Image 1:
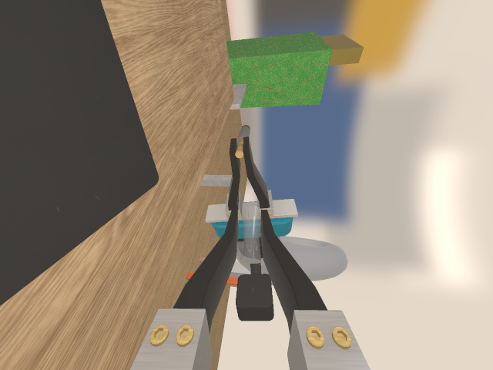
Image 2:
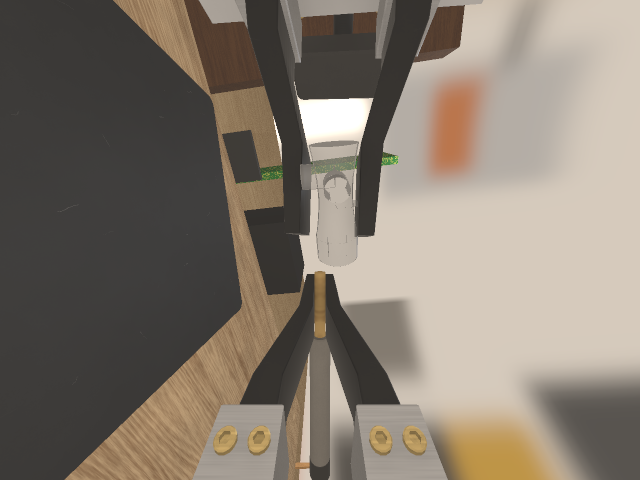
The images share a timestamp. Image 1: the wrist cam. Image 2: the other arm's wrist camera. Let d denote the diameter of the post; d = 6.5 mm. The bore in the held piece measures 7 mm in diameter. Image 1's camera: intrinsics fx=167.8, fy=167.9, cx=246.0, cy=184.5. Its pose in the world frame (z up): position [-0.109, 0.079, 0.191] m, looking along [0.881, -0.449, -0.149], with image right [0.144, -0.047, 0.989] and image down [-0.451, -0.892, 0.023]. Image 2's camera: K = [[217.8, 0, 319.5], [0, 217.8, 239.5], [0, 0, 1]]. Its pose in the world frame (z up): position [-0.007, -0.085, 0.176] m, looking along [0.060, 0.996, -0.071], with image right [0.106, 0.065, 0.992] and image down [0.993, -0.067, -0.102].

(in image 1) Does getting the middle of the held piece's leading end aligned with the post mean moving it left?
Yes
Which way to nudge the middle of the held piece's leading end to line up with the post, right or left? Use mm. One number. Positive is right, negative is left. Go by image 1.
-15.0
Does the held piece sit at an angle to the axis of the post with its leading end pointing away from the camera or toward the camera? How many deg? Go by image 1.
Toward, 26 degrees
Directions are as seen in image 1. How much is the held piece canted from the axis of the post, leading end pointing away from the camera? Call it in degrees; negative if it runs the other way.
-26
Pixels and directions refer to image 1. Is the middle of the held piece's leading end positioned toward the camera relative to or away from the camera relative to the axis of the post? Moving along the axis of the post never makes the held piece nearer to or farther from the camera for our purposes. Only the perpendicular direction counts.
Away
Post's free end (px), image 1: (239,154)
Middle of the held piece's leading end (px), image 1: (252,210)
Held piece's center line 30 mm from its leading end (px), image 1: (251,247)
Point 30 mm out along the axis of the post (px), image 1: (235,167)
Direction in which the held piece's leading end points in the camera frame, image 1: [0.06, -0.80, 0.60]
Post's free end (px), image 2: (320,272)
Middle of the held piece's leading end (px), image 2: (337,255)
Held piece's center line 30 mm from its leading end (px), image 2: (334,175)
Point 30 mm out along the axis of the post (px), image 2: (320,220)
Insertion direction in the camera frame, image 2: [0.00, 1.00, 0.07]
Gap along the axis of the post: 16.1 mm
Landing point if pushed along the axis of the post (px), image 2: (337,296)
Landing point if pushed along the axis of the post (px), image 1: (252,199)
